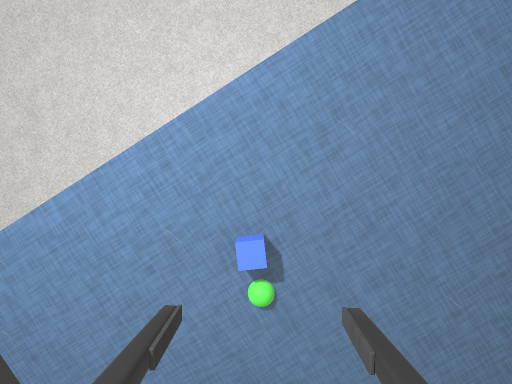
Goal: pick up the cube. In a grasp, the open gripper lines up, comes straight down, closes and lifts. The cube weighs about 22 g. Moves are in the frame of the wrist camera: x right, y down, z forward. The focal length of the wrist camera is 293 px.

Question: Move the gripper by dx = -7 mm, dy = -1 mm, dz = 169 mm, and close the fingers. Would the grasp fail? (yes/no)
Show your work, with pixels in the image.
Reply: Open fingertips: (215, 246) and (288, 247)
Their height above the table: 12 mm
Way in: clear.
The fingers overlap it by 17 mm from their tips.
Width at the pads: 29 mm
Once gripped, the pads press on it about 5° from head-on.
Weight: about 22 g
Center of mass: (251, 251), 4 mm horizontally from the middle of where it's gripped
The pads can hold that.
Answer: no

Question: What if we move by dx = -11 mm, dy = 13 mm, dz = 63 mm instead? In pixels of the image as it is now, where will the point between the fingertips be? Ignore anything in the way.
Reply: (244, 294)

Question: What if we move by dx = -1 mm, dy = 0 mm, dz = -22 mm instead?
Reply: (259, 335)

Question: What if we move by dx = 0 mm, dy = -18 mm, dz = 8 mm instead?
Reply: (261, 272)

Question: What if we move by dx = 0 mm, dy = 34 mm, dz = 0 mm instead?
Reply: (261, 382)
